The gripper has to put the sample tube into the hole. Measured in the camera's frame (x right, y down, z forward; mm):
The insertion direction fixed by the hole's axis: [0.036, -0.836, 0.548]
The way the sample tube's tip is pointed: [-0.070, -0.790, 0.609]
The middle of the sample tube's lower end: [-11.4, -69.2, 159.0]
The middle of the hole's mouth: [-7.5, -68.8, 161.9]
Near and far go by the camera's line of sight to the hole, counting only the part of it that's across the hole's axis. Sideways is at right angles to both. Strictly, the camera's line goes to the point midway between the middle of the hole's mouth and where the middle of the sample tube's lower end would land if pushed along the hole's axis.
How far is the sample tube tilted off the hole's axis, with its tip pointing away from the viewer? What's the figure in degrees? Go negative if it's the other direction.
5.3
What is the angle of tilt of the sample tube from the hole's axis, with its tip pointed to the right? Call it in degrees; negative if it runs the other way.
-5.4
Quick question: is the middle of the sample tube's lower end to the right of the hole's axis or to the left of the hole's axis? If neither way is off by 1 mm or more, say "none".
Left
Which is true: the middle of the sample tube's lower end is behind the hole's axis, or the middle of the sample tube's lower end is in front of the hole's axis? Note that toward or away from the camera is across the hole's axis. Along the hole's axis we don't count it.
In front
